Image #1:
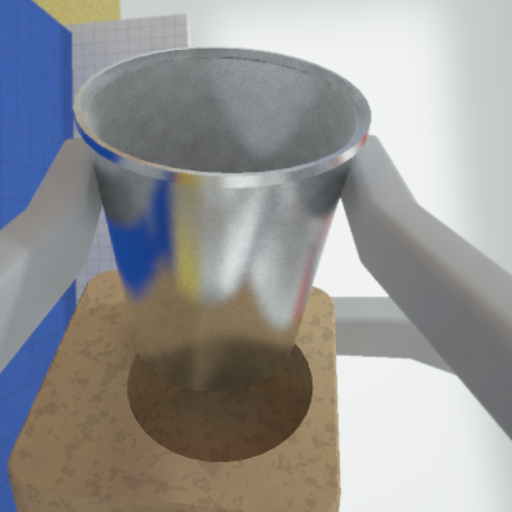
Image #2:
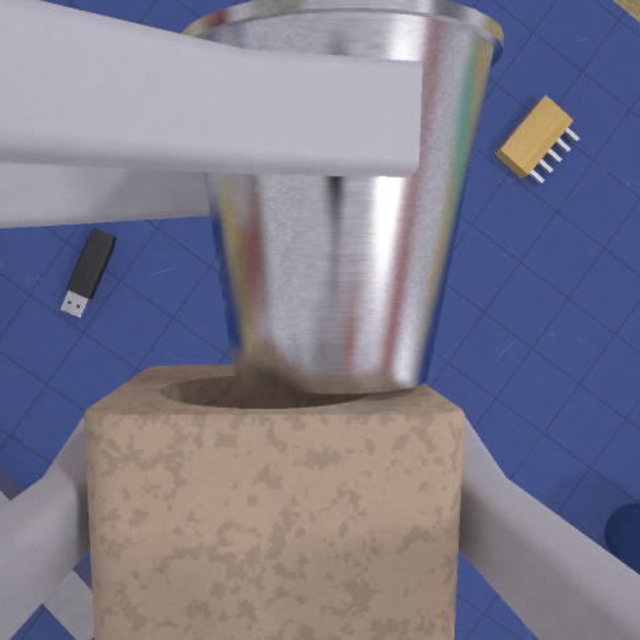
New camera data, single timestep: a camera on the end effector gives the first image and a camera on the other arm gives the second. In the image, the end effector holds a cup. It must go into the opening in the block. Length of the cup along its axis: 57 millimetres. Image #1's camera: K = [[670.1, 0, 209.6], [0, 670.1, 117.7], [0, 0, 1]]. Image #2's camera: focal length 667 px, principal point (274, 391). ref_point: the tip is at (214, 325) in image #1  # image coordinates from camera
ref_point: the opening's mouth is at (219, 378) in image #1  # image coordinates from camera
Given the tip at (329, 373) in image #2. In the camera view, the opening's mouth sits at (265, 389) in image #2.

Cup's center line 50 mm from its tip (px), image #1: (221, 133)
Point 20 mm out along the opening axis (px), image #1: (218, 306)
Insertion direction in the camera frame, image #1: [0.02, 0.89, 0.45]
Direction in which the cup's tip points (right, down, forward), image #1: [-0.03, 0.89, 0.45]
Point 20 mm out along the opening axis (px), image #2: (264, 282)
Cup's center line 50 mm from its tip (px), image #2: (335, 96)
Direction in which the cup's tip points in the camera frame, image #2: [-0.01, 0.98, 0.21]
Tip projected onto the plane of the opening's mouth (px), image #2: (329, 387)
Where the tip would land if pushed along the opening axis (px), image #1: (214, 334)
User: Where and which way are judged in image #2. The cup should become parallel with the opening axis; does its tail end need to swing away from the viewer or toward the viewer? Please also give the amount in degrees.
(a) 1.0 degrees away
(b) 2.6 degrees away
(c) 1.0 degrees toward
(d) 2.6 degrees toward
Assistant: b
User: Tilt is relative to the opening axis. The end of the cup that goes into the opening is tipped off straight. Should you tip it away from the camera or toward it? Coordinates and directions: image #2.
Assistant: toward
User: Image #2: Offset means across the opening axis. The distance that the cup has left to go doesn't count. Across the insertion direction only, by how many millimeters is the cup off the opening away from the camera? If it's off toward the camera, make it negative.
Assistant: +3 mm
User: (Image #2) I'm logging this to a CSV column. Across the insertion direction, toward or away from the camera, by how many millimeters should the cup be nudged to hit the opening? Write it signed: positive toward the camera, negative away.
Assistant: 3
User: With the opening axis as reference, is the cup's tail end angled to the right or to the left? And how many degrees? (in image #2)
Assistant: Right, 0.4 degrees
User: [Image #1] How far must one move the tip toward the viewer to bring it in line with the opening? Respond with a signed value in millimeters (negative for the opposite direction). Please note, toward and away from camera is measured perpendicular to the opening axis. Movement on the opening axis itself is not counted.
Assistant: 13
